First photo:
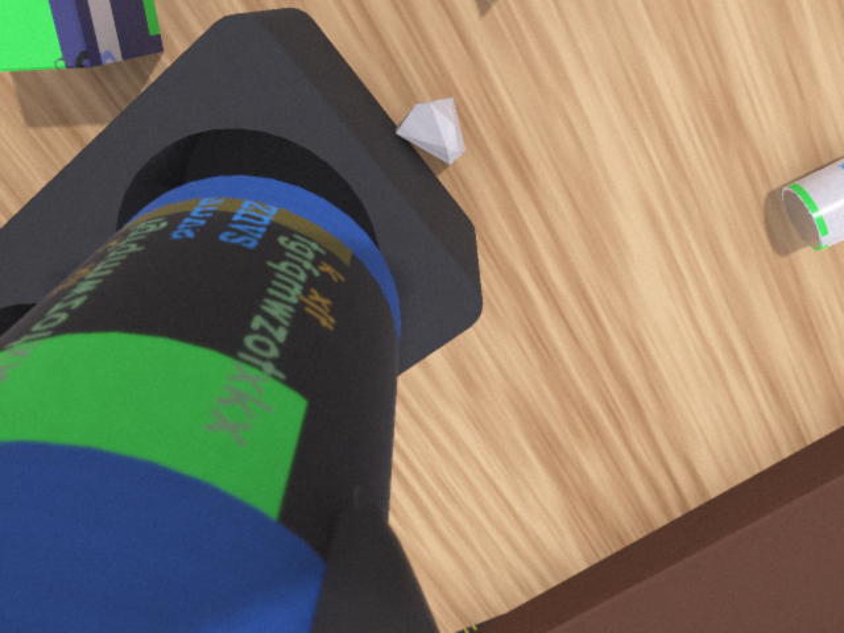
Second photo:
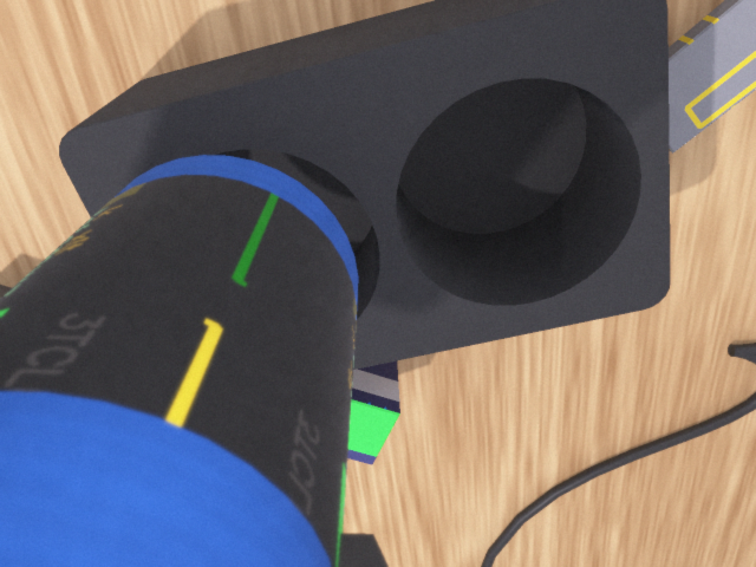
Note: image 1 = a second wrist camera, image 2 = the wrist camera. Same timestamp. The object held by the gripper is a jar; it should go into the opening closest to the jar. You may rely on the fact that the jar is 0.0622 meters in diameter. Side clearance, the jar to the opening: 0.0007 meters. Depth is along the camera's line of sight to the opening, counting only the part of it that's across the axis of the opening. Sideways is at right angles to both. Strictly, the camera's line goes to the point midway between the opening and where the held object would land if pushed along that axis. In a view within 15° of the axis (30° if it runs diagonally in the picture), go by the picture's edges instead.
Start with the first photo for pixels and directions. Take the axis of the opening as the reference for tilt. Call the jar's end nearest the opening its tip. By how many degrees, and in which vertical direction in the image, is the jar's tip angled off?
2.3° up
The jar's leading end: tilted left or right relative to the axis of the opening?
left
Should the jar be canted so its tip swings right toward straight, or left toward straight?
Right
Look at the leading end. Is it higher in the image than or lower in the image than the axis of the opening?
lower
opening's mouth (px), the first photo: [248, 263]
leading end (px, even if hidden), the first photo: [257, 313]
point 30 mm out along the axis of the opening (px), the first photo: [209, 316]
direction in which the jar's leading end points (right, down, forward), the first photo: [0.00, -0.46, 0.89]
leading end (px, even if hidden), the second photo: [229, 279]
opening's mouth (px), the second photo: [263, 261]
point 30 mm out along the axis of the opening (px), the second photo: [244, 323]
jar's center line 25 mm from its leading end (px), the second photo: [203, 335]
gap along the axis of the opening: 20.2 mm
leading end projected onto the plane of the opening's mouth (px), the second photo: [244, 241]
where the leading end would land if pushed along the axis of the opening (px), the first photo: [278, 278]
